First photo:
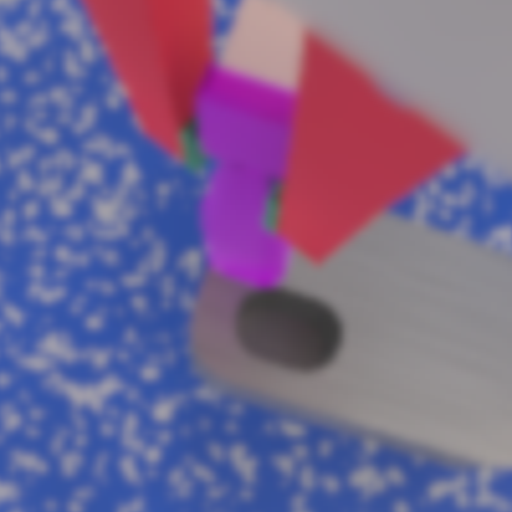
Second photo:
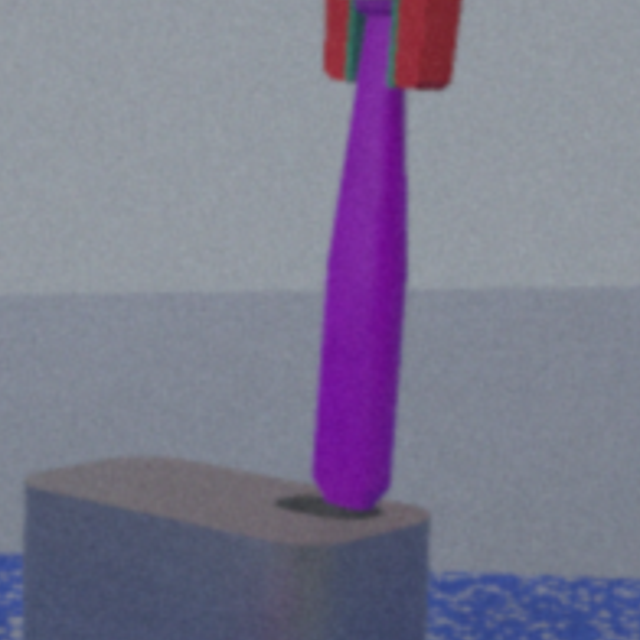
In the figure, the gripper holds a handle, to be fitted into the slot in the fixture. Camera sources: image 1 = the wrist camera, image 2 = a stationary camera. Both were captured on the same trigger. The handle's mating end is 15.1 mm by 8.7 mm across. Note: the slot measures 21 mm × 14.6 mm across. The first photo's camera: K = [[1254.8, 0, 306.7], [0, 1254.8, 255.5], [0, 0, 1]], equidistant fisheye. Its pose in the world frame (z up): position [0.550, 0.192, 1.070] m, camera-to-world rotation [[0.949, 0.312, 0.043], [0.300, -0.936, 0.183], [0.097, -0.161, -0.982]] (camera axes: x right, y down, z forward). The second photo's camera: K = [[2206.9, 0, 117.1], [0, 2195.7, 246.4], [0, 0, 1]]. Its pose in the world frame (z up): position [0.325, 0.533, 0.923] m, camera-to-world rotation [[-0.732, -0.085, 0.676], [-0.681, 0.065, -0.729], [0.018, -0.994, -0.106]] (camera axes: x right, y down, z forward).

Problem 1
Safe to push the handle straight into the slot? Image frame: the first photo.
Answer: Not yet. Tilt the handle's top 3° right, pivoting on its lower end. Shift the handle 8.1 mm right and 12.3 mm toward the bottom of the picture. Then push it straight in.
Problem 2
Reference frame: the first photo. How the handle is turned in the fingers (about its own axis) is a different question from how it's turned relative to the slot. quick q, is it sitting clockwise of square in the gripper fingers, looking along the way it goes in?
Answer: no
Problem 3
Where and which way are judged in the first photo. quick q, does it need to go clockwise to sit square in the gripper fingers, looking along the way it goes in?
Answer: yes
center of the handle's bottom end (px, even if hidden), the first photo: (247, 261)
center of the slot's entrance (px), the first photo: (289, 329)
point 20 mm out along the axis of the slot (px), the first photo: (298, 317)
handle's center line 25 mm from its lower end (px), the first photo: (248, 238)
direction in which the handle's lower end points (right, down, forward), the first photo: [-0.05, 0.16, 0.99]
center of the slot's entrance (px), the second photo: (328, 507)
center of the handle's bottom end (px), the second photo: (349, 503)
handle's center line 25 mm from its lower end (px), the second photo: (359, 362)
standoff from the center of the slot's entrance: 4.0 mm
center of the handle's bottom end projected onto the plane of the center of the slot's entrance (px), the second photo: (348, 526)
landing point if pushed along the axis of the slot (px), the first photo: (246, 264)
